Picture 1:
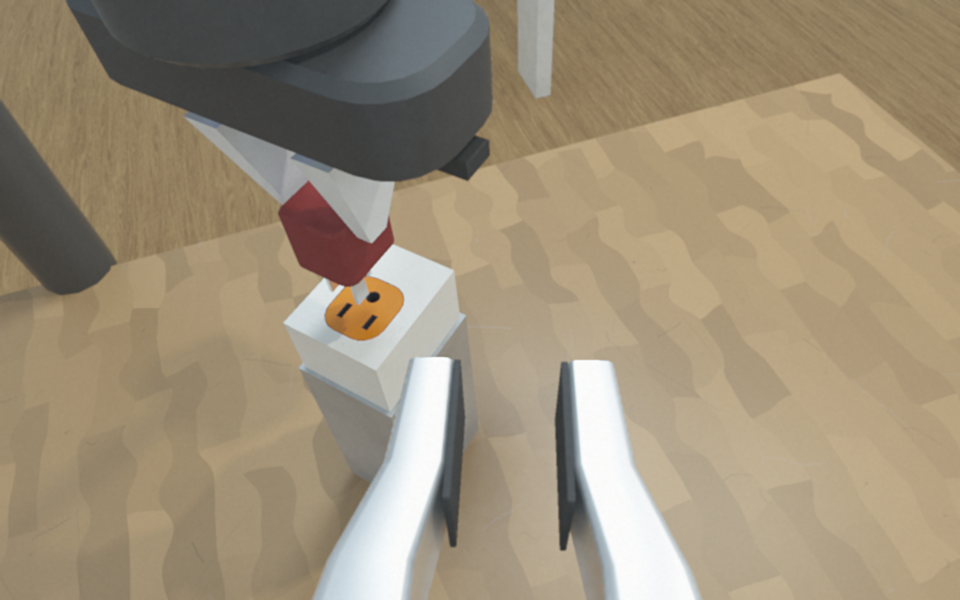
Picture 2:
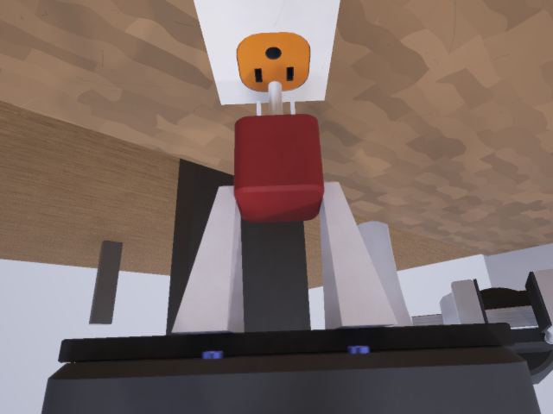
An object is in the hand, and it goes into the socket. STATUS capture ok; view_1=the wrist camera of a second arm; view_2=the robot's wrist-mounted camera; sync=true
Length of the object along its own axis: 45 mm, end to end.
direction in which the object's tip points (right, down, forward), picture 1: [0.05, 0.61, 0.79]
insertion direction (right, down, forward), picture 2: [-0.04, -0.93, 0.38]
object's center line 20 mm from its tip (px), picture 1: (346, 249)
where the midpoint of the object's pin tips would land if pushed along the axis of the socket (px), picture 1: (364, 307)
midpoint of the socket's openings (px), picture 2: (273, 65)
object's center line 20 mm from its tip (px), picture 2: (277, 141)
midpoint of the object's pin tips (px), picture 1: (357, 283)
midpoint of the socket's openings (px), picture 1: (364, 307)
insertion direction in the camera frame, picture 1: [0.05, 0.61, 0.79]

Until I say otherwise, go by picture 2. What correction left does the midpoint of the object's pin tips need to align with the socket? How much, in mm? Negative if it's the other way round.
0.0
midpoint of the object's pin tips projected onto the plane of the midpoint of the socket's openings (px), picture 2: (273, 65)
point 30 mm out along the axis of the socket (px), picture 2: (276, 130)
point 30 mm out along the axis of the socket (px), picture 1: (349, 258)
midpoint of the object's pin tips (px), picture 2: (275, 96)
